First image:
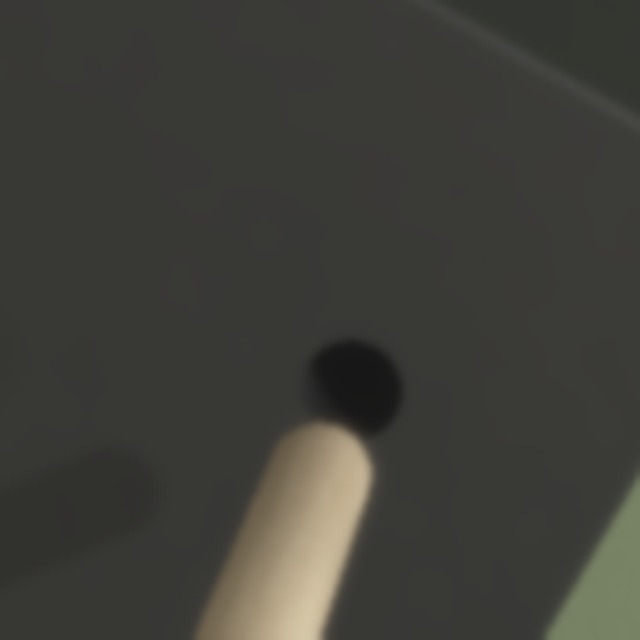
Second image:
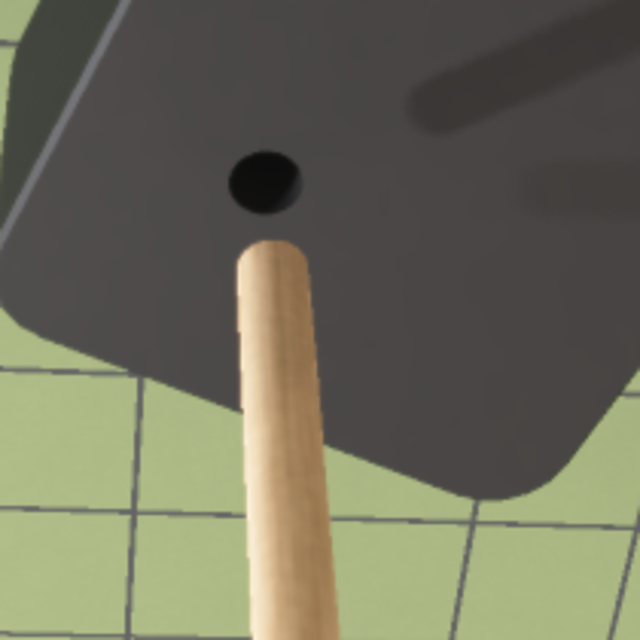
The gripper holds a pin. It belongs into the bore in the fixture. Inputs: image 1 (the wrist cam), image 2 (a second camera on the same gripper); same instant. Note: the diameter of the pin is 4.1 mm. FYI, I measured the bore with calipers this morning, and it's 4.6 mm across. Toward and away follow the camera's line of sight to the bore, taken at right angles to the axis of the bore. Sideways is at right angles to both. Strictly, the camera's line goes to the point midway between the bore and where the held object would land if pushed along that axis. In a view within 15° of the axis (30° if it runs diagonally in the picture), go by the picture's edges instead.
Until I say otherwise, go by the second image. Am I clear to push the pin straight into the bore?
Yes. It's lined up and straight, so slide it straight in.
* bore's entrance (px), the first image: (351, 390)
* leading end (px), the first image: (319, 473)
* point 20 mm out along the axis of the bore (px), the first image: (281, 570)
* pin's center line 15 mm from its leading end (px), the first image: (261, 626)
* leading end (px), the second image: (272, 269)
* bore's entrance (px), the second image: (265, 183)
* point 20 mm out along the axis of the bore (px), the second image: (280, 377)
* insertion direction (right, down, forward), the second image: [-0.08, -0.61, 0.79]
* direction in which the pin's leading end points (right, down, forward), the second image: [-0.07, -0.61, 0.79]
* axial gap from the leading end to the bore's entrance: 9.7 mm
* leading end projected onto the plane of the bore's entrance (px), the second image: (266, 181)
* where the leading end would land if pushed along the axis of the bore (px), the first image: (351, 393)
